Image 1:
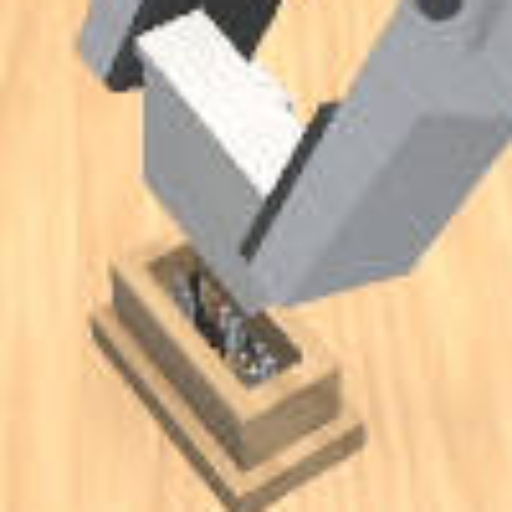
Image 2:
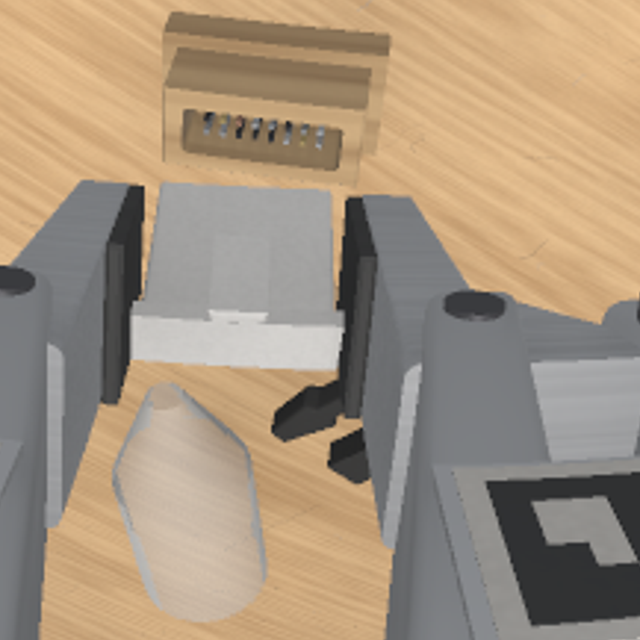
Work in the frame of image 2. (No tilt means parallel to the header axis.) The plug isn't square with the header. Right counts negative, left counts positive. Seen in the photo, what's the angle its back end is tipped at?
-7.0°

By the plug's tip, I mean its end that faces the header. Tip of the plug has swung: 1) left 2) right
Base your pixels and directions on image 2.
1
